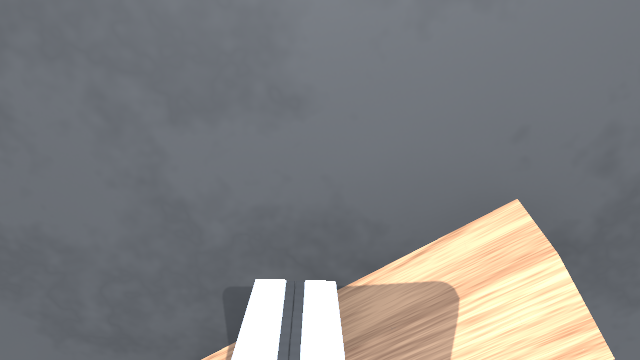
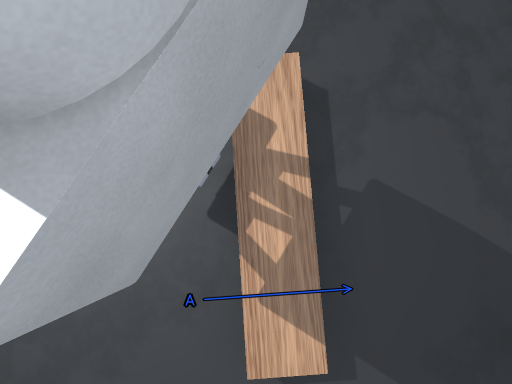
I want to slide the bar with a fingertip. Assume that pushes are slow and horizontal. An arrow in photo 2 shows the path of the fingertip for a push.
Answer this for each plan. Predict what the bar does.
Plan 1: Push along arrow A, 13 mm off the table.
It slides, and turns counterclockwise by about 40° (seen from above).
